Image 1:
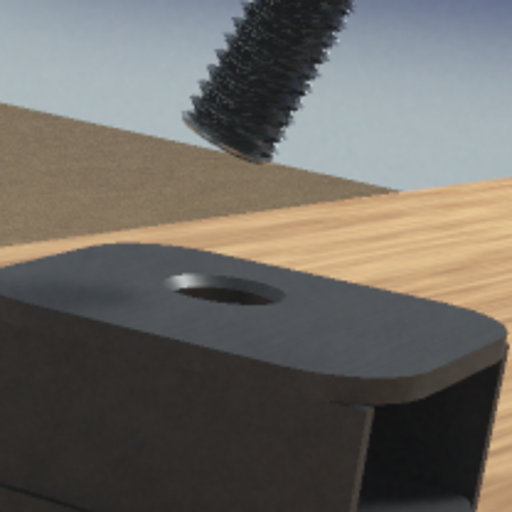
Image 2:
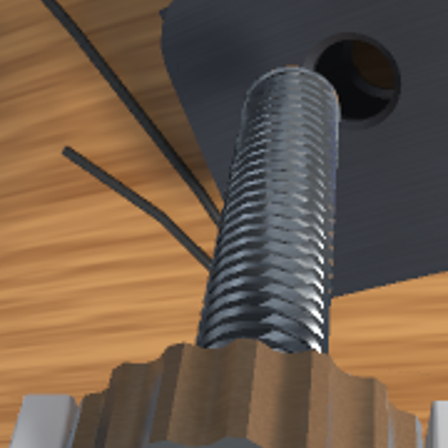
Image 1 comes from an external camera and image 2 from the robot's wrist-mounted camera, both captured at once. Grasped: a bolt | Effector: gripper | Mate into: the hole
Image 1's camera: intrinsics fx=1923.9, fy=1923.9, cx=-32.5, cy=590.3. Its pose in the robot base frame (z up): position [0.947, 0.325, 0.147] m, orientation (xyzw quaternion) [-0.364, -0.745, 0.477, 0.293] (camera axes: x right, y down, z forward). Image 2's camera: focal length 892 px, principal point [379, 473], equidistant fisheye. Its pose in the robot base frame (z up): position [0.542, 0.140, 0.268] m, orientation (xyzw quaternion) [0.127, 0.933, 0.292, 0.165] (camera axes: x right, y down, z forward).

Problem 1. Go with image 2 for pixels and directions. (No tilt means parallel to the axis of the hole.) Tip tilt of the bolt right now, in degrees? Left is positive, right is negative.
+13.4°

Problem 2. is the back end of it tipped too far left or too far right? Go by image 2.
right

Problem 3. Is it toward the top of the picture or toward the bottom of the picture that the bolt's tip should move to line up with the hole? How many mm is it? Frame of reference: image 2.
down, 0.9 mm

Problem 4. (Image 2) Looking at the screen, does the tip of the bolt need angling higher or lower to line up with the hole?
Lower

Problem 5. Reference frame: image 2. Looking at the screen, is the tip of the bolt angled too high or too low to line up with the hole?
Too high
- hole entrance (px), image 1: [225, 289]
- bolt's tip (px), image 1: [225, 141]
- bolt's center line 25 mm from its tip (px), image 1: [292, 19]
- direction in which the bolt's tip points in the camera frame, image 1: [-0.43, 0.80, 0.42]
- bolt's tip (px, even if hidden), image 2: [292, 105]
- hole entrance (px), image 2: [350, 82]
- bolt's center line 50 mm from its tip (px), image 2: [272, 255]
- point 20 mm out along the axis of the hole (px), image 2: [325, 100]
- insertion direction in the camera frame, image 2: [0.23, -0.59, 0.77]
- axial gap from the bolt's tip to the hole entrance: 28.5 mm
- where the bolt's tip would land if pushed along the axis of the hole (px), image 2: [331, 77]
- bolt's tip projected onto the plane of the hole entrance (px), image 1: [205, 289]

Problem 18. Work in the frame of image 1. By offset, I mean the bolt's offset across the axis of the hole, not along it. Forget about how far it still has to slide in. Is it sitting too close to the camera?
Yes

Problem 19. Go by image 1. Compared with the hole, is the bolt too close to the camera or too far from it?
Too close
